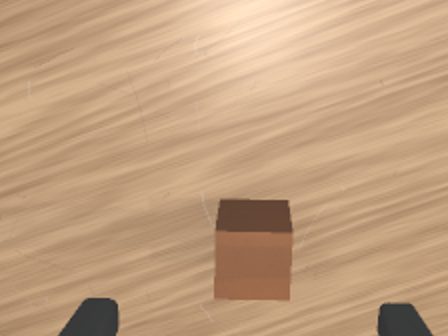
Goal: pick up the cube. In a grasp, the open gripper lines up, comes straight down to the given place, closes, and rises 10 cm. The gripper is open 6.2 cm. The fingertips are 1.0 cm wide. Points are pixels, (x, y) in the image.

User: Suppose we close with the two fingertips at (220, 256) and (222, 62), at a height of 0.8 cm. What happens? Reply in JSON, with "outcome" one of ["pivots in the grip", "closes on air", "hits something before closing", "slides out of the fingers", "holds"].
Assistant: {"outcome": "hits something before closing"}
